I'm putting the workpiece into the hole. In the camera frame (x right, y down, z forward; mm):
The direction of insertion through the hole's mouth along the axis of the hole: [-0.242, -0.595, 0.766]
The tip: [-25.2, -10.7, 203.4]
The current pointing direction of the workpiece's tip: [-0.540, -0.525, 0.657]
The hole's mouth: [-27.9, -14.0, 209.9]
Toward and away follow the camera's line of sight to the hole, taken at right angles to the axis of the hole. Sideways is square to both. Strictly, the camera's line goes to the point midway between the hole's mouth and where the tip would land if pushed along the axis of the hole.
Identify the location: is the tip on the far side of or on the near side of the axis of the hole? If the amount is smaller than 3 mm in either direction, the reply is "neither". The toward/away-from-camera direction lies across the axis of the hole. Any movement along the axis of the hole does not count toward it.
neither
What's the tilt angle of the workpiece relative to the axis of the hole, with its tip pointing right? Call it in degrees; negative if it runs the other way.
-18.4
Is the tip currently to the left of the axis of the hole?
no
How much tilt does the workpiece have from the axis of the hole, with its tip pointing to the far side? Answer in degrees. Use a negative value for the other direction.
-3.3
